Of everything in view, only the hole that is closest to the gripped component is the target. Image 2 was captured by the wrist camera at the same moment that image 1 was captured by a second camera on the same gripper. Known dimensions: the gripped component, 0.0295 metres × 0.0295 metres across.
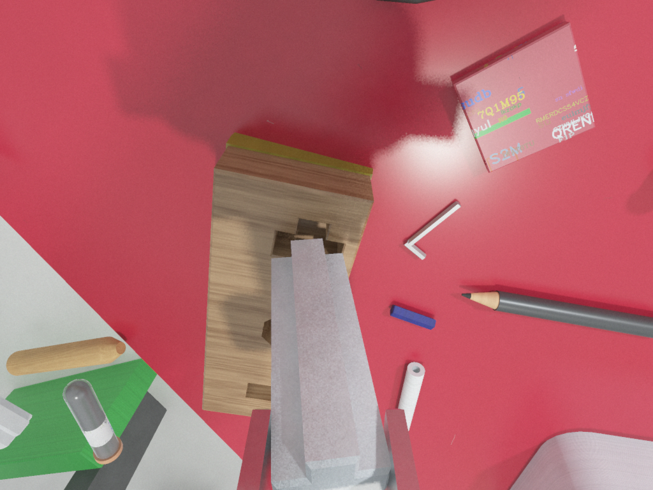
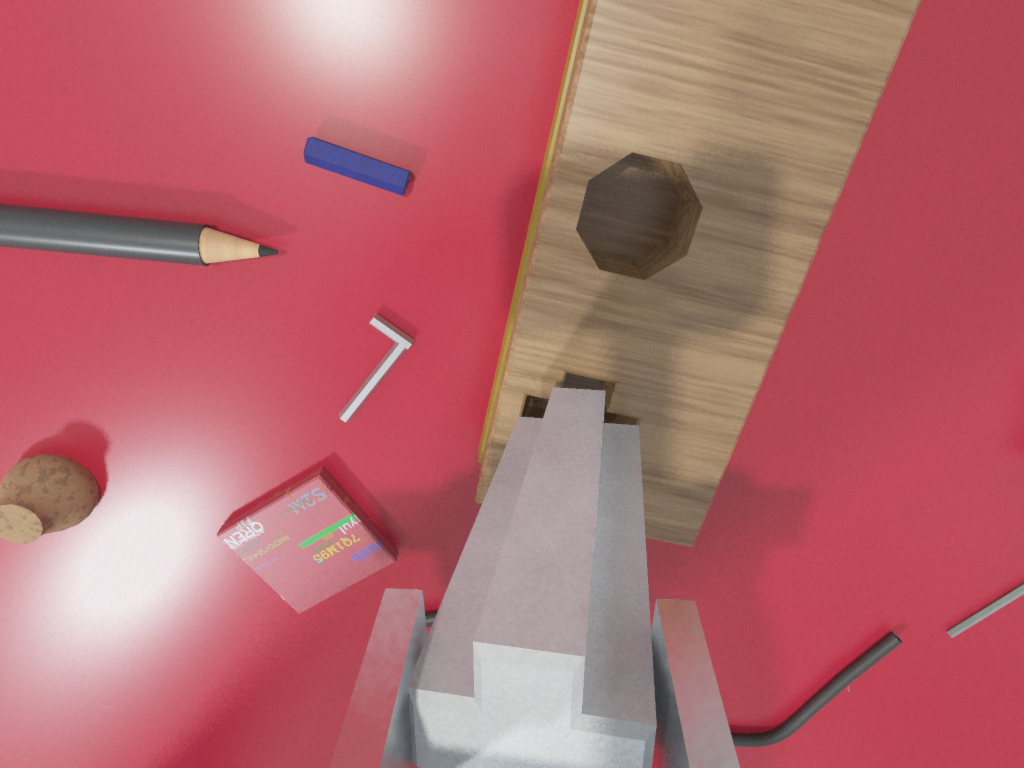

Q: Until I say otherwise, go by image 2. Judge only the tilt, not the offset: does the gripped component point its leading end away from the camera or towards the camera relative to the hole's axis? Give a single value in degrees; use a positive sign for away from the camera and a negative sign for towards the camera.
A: 4

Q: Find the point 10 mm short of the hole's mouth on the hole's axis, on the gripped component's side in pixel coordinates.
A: (578, 448)

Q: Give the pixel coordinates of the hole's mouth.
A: (576, 429)

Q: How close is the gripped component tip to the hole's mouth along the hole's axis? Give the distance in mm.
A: 9.1 mm

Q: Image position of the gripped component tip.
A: (576, 442)

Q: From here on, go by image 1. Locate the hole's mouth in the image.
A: (307, 250)

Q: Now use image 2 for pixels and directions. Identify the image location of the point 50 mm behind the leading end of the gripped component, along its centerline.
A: (556, 567)

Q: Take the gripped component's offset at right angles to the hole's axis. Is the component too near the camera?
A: Yes

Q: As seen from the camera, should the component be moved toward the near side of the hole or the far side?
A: far

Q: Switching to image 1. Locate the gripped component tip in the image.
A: (307, 265)

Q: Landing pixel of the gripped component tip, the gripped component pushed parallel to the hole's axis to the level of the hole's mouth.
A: (308, 252)

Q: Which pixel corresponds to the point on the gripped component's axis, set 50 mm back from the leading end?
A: (319, 367)

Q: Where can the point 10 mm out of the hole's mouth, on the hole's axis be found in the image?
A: (306, 264)

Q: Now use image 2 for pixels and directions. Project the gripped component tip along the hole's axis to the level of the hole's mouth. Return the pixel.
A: (574, 425)

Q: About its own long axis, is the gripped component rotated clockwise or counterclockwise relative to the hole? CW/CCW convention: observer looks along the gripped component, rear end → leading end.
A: counterclockwise

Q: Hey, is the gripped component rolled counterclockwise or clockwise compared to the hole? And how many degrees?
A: counterclockwise, 12°

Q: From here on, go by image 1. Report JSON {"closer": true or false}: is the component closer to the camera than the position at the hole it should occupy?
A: {"closer": false}
